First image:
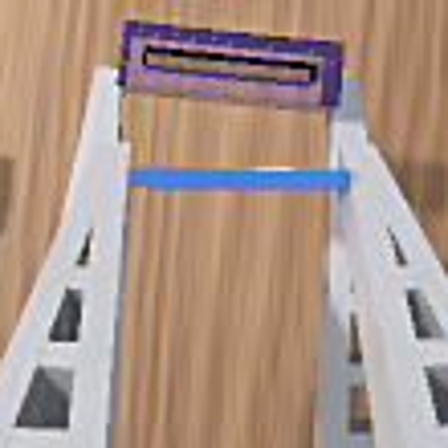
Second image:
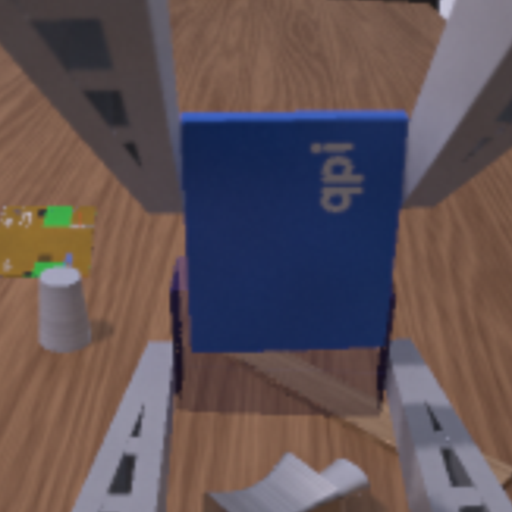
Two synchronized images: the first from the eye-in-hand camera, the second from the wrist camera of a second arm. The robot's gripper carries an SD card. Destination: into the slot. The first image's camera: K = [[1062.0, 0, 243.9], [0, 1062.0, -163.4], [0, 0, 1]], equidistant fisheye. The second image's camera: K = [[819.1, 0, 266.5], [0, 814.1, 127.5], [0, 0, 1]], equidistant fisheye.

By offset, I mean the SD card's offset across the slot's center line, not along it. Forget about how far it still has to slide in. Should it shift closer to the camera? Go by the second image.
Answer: No
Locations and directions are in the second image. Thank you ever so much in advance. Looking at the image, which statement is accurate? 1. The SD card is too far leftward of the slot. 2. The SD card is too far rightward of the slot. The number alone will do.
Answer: 2
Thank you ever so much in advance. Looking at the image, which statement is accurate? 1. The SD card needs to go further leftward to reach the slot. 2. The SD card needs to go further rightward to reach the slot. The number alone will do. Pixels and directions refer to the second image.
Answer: 1
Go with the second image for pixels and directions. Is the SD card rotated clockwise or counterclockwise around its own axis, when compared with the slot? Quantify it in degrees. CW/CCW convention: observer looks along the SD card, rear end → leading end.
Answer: Counterclockwise, 5 degrees
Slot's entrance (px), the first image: x=231, y=64
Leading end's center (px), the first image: x=227, y=174
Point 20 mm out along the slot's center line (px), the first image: x=239, y=51
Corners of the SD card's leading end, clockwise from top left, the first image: x=138, y=165, x=314, y=166, x=314, y=181, x=138, y=180
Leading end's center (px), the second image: x=287, y=346
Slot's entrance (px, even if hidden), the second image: x=283, y=275
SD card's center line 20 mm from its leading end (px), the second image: x=292, y=212
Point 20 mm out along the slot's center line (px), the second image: x=286, y=150
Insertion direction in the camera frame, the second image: [-0.01, 0.90, 0.44]
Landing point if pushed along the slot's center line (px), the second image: x=287, y=347
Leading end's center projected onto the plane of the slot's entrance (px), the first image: x=227, y=174
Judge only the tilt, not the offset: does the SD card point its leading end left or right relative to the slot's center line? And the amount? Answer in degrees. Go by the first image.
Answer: 0 degrees
